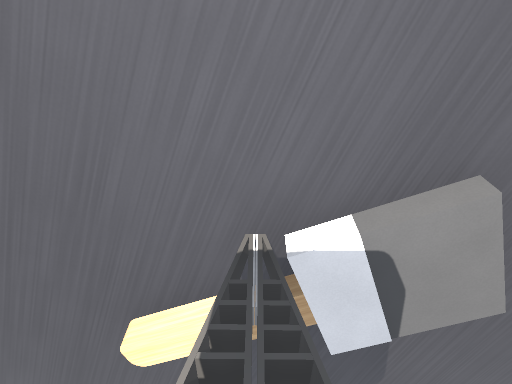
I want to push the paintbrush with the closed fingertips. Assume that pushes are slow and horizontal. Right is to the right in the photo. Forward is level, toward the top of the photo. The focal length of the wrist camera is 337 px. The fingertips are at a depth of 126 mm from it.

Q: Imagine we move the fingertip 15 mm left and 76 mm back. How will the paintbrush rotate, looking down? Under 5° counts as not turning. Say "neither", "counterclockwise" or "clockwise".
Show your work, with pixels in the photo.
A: The push goes from (255, 242) to (224, 365).
In the photo, it goes mostly down.
The center of mass is at (332, 291).
The push's line passes left of the center of mass.
Pushing down, left of the center of mass, turns it counterclockwise.
Answer: counterclockwise

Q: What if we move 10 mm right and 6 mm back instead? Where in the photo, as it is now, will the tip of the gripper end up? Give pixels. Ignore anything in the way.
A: (281, 254)

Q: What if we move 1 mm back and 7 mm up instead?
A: (255, 257)

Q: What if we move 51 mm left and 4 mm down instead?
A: (123, 235)
